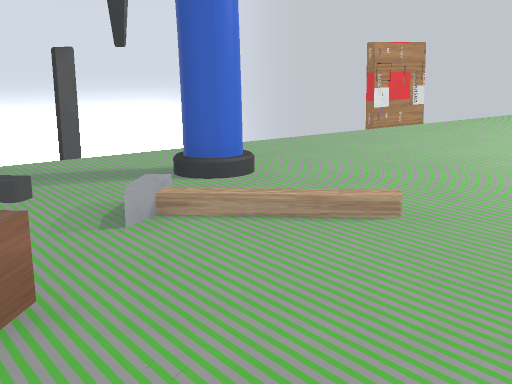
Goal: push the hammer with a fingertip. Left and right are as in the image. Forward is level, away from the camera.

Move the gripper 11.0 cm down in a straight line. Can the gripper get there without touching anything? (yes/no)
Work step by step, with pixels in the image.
Path of the gripper's tip: (120, 47) to (129, 207)
Height above the table: 13.2 cm to 2.1 cm
Nothing is in the way.
Answer: yes
